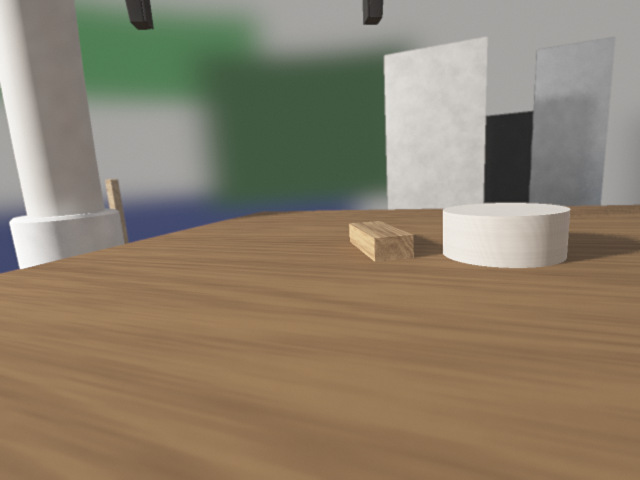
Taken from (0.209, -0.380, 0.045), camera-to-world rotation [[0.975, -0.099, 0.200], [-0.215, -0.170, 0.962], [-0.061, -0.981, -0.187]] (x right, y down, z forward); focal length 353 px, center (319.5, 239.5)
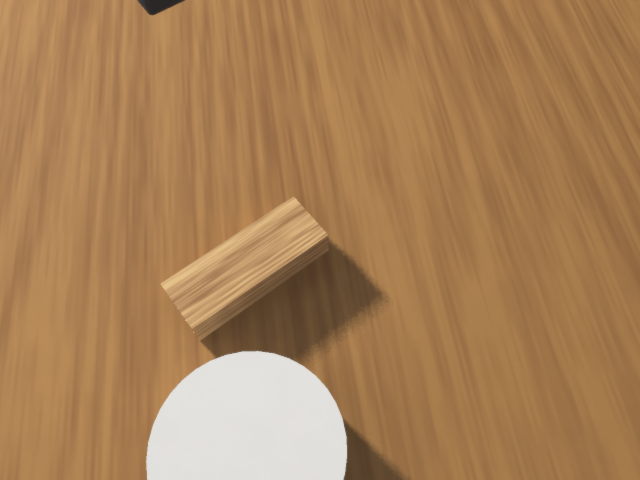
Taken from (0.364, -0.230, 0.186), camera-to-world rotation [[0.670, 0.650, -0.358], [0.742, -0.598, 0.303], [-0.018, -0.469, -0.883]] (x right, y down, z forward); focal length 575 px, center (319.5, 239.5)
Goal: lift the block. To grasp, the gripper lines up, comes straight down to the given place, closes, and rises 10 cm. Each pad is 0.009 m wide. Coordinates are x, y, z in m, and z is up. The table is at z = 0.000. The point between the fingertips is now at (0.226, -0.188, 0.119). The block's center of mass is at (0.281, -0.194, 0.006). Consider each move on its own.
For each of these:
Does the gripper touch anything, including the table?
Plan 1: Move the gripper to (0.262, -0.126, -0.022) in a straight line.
Yes
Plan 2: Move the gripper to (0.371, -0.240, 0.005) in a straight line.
Yes
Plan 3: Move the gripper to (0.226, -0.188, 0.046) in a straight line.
No
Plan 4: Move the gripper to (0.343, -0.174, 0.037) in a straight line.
No
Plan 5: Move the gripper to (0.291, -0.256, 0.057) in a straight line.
No
